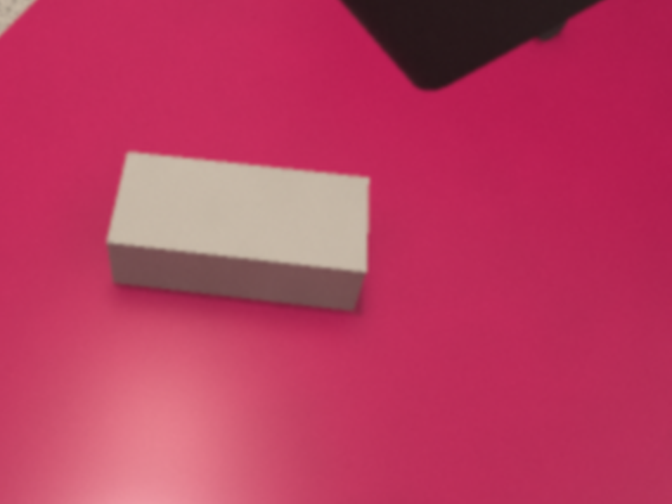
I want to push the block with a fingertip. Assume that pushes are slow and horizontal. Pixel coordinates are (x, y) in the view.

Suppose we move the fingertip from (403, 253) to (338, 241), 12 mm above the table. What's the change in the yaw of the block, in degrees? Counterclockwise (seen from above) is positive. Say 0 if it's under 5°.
0
